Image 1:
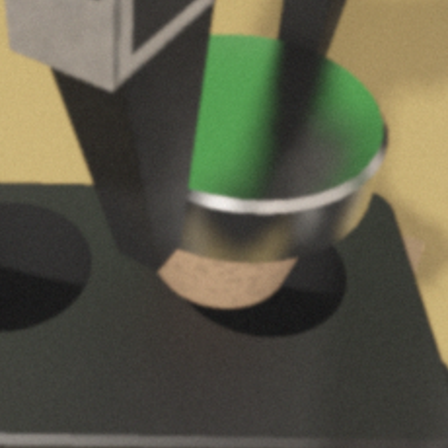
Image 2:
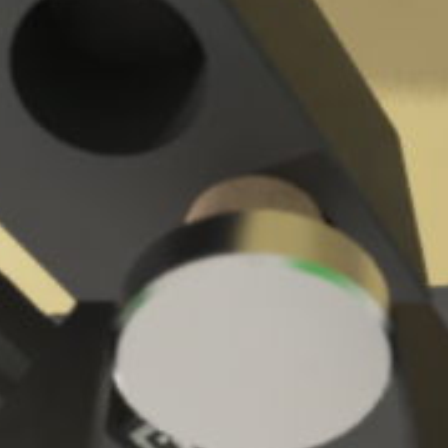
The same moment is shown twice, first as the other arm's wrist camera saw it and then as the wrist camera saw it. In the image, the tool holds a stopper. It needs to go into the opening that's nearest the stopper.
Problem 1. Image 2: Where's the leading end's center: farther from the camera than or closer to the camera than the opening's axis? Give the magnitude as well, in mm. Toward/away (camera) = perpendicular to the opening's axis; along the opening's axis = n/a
6.6 mm closer
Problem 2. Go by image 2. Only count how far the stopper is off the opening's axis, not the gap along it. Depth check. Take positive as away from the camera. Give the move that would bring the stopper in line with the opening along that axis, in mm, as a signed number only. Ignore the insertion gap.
+6.6
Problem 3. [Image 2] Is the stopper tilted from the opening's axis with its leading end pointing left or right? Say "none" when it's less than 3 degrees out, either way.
none
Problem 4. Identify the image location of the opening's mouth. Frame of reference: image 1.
[259, 267]
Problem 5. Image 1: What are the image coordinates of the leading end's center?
[220, 255]
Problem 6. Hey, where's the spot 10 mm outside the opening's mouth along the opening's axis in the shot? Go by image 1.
[268, 224]
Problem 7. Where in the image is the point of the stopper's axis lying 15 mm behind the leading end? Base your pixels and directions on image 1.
[231, 188]
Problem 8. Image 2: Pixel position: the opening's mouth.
[262, 263]
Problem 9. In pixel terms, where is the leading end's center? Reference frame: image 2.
[254, 232]
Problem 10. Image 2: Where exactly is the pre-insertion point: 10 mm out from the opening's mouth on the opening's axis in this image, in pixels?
[262, 304]
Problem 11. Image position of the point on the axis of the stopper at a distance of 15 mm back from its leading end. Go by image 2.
[254, 295]
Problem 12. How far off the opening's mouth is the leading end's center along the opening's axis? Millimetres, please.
0.1 mm
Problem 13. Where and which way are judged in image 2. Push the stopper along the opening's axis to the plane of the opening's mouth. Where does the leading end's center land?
[254, 232]
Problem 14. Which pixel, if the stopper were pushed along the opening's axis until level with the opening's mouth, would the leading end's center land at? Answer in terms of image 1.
[220, 256]
